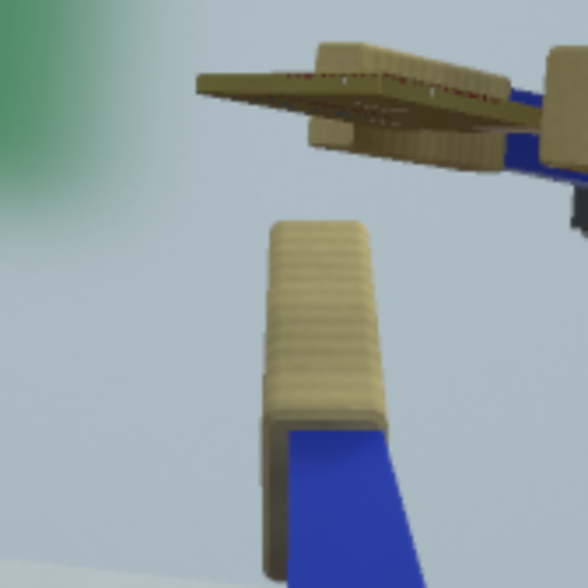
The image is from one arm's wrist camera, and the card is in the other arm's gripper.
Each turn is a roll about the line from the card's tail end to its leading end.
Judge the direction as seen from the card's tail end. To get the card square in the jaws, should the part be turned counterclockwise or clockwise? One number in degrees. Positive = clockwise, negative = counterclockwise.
-2
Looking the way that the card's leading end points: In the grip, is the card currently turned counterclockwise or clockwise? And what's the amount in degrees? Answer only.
Clockwise, 2°
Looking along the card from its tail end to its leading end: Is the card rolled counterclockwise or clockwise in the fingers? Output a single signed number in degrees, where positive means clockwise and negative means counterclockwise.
+2
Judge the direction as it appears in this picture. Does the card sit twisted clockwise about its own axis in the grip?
No
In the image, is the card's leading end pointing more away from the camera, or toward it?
Toward
